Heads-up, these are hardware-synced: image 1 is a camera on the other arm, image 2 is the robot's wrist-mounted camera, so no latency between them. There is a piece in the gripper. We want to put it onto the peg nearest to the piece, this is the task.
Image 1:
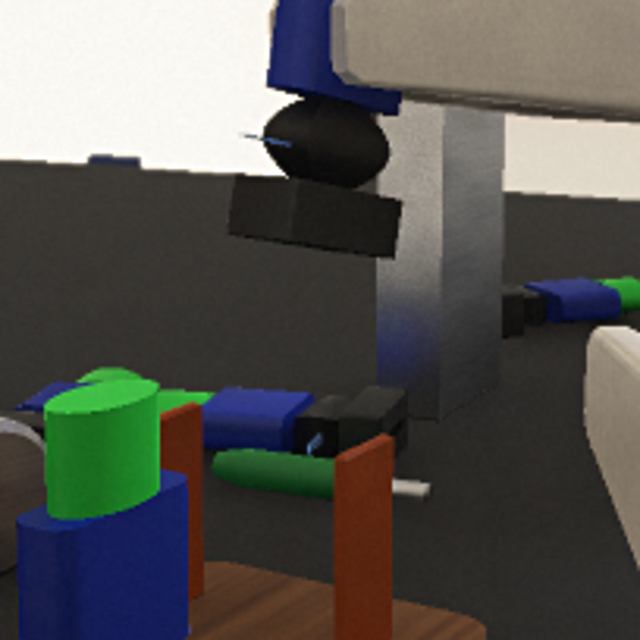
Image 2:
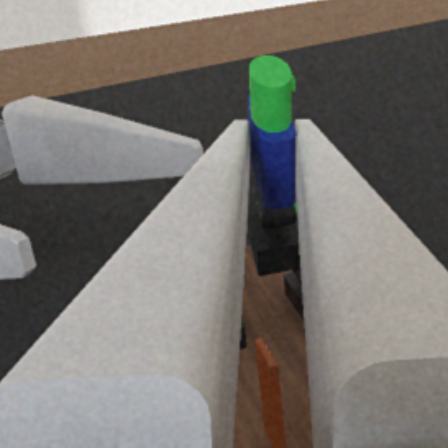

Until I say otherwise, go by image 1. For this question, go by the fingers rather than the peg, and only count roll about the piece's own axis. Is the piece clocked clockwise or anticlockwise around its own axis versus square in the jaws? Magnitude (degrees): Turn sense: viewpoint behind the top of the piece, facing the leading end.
11 deg anticlockwise

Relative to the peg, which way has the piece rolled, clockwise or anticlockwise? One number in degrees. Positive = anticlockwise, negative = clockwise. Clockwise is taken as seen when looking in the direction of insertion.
-10

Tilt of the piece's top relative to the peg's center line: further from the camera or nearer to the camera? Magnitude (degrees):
11 deg further

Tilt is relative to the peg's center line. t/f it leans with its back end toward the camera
false

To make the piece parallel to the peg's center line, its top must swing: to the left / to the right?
left

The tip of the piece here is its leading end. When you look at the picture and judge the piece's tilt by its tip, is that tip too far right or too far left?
The tip is too far left.

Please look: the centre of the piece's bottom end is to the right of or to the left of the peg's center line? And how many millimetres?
8.4 mm left

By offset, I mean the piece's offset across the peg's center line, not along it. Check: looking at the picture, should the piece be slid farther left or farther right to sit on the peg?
Farther right
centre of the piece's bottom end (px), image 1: [312, 247]
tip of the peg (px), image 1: [364, 444]
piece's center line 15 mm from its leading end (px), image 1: [326, 153]
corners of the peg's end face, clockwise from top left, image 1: [339, 454], [381, 434], [388, 435], [345, 455]
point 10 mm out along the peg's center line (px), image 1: [364, 384]
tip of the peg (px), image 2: [265, 350]
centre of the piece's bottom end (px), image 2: [274, 242]
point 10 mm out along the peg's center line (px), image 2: [262, 321]
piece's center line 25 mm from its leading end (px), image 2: [272, 174]
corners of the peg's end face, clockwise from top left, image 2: [256, 338], [260, 337], [275, 362], [271, 363]
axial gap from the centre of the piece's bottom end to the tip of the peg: 32.3 mm
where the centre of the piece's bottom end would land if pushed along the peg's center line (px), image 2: [283, 334]
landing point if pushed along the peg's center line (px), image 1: [312, 444]

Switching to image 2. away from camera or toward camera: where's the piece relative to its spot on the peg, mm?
away from camera, 6.2 mm

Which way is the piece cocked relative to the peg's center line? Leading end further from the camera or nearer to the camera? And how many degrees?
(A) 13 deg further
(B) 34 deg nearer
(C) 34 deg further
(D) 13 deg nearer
A
